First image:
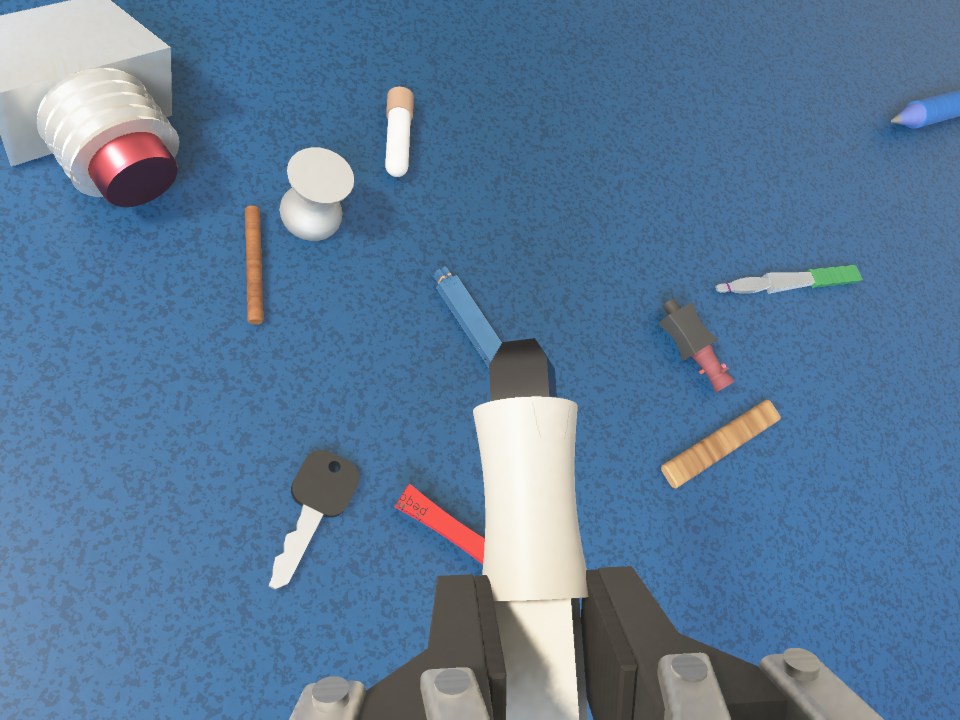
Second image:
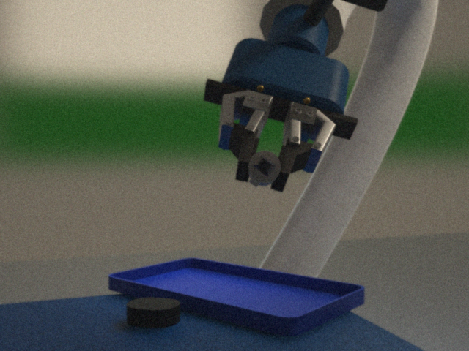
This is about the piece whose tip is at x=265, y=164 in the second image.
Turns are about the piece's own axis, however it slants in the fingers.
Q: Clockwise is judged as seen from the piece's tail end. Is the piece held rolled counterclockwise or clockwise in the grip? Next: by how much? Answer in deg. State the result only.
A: counterclockwise, 21°
